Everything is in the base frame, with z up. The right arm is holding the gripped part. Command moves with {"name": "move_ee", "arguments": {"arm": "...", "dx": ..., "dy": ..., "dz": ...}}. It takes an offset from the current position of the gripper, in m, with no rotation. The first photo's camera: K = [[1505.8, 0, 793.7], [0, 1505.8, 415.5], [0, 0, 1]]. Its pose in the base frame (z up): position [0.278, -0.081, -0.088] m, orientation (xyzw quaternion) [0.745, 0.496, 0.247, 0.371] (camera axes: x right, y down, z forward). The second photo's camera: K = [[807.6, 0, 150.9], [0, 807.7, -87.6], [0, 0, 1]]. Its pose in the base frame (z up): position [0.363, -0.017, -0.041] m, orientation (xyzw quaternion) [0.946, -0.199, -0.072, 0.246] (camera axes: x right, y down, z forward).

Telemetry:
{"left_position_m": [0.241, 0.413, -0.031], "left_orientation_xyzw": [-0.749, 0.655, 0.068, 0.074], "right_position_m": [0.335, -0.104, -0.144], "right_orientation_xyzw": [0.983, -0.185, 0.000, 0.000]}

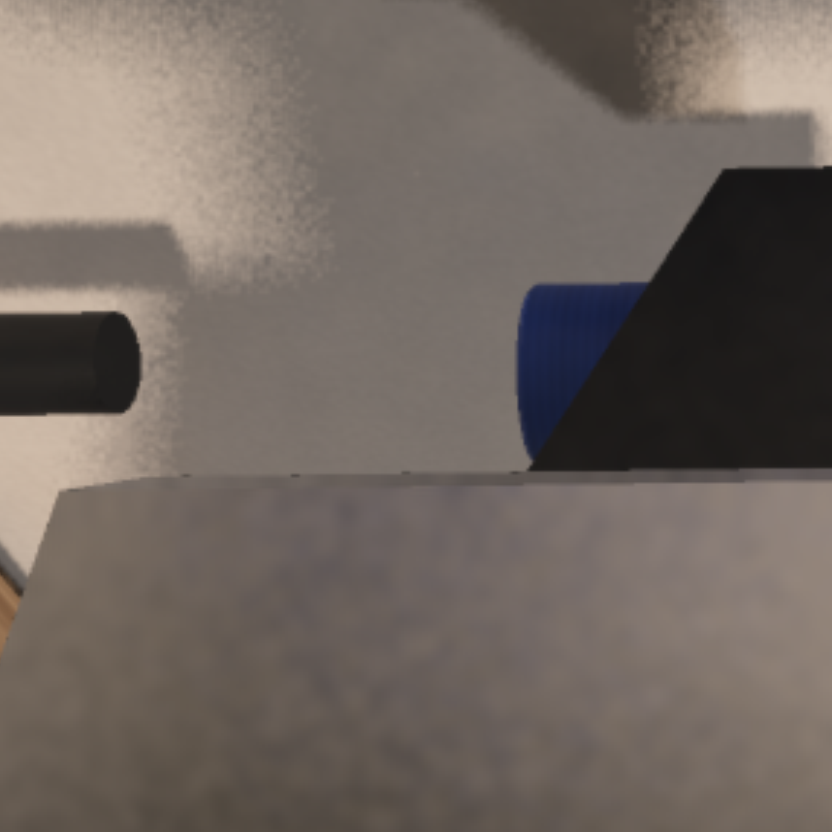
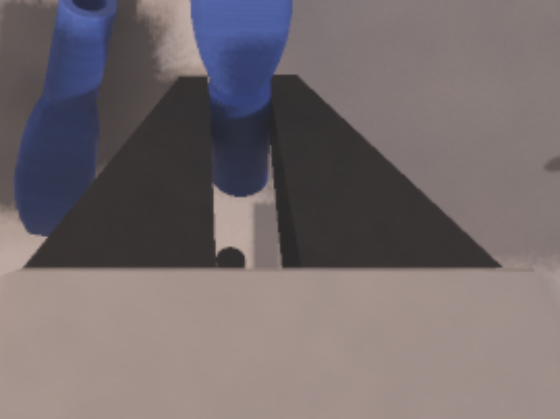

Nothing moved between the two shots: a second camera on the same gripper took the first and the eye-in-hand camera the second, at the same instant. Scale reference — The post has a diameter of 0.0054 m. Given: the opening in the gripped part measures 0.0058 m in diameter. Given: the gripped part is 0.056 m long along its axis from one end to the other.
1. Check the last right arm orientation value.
[0.983, -0.185, 0.000, 0.000]

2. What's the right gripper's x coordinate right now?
0.335

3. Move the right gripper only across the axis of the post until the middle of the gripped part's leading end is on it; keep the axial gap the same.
{"name": "move_ee", "arguments": {"arm": "right", "dx": -0.001, "dy": 0.001, "dz": 0.000}}
